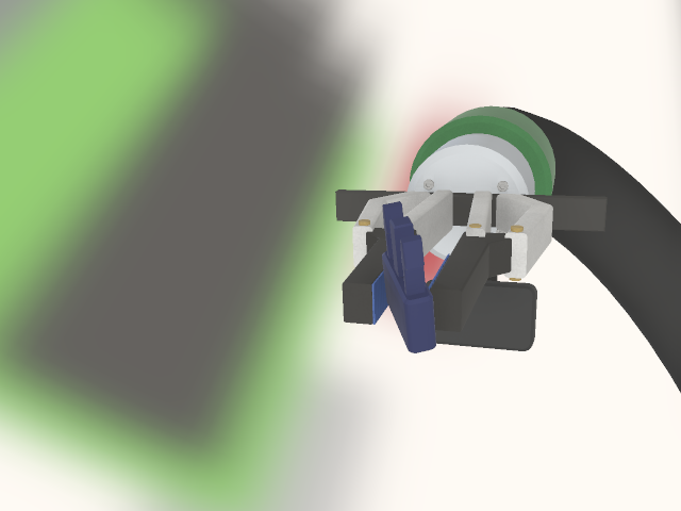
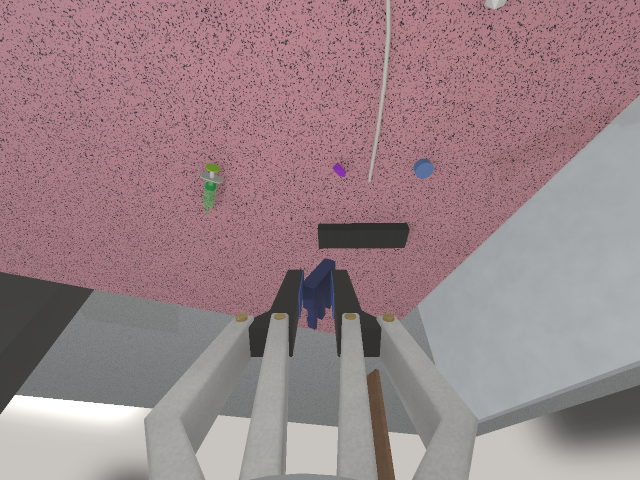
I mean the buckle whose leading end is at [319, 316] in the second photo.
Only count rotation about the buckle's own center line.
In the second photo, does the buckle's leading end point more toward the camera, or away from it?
away
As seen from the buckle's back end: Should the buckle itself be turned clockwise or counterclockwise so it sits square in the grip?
counterclockwise
